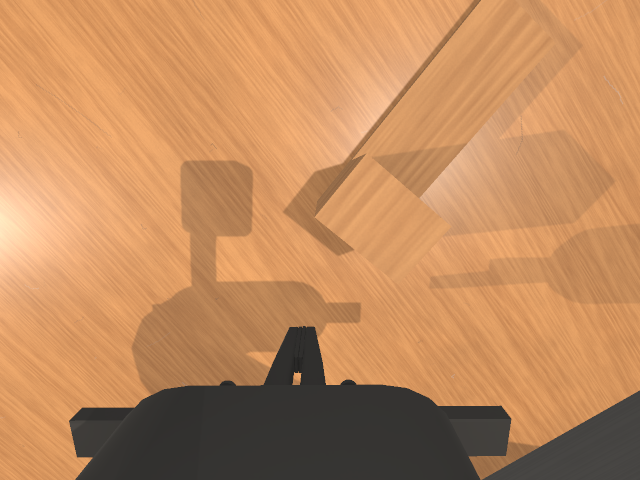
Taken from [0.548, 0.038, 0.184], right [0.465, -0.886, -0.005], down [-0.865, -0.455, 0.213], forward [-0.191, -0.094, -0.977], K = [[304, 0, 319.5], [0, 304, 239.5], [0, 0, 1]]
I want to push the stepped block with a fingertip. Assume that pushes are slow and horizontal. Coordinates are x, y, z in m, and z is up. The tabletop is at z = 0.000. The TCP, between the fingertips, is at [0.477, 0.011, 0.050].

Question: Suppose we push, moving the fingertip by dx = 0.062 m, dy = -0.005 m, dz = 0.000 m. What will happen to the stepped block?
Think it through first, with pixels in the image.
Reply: The push goes from [302, 333] to [374, 226].
In the image, it goes mostly up.
The center of mass is at [402, 164]. Projected to the push's height, it's at [418, 162].
The push's line passes through the center of mass.
Pushing up, through the center of mass, slides it with almost no turn.
Answer: It slides along with almost no turn.

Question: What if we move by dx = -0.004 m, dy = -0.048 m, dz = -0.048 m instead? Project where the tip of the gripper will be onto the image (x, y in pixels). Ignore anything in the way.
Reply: [369, 331]

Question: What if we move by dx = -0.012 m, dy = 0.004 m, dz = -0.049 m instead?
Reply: [292, 306]
